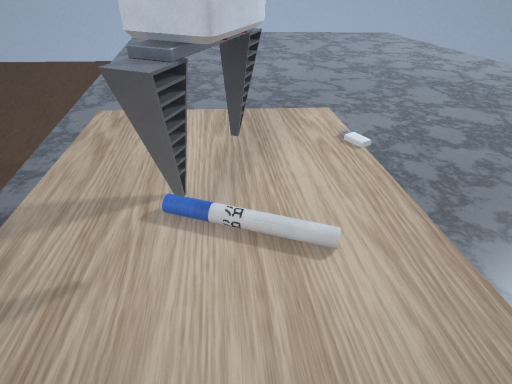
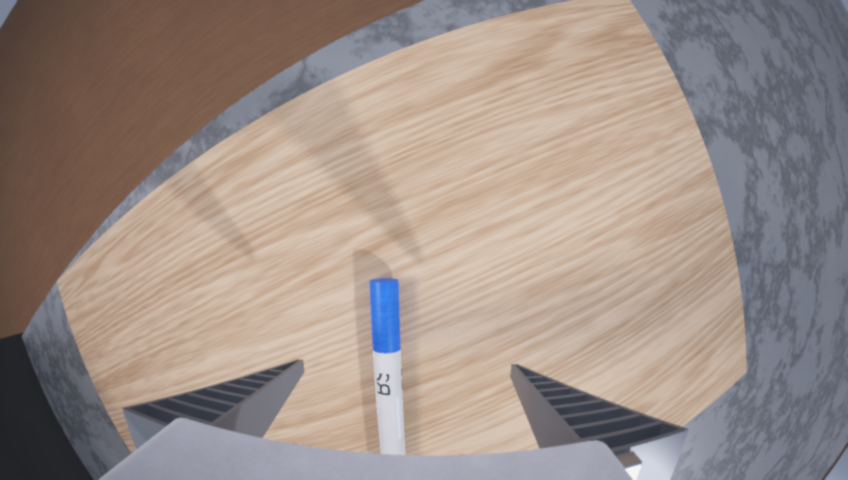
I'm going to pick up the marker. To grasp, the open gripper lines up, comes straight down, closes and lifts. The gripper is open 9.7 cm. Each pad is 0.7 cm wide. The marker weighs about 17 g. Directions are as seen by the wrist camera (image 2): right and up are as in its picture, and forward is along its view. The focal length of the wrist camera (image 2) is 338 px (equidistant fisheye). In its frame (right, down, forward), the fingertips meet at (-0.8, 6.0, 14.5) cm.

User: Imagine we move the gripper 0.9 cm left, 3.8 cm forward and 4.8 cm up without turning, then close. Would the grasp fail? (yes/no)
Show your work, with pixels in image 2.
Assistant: Open fingertips: (307, 261) and (480, 263)
Their height above the table: 0.8 cm
Way in: clear.
Between the pads: nothing. They close 0.6 cm to the side of it.
Answer: yes

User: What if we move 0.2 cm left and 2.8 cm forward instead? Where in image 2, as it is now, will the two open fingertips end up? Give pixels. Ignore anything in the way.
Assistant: (317, 348) and (494, 352)

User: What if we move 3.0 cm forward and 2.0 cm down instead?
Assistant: (324, 379) and (495, 383)
